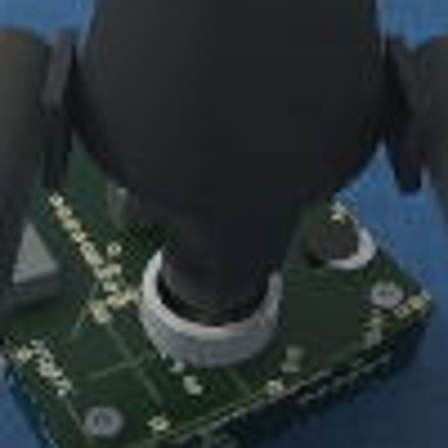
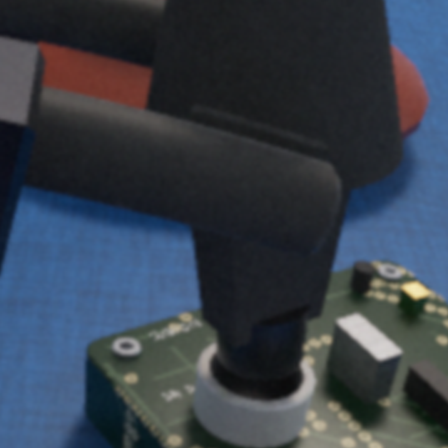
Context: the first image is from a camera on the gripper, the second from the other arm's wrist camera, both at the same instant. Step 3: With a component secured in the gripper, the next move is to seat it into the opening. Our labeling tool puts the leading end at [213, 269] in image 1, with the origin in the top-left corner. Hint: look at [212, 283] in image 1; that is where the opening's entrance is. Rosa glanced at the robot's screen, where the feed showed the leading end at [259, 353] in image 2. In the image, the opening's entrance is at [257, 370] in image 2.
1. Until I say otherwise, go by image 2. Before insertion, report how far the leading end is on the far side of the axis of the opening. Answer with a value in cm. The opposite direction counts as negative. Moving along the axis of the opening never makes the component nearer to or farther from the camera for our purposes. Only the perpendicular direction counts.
-0.01

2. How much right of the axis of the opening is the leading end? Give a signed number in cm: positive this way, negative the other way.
0.00

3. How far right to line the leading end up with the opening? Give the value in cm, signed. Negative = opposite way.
0.00
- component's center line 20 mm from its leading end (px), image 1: [222, 174]
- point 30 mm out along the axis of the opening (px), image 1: [228, 118]
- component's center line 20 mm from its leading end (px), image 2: [267, 227]
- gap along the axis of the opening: 0.29 cm
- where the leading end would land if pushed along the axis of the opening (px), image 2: [256, 370]
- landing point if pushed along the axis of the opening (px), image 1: [212, 283]
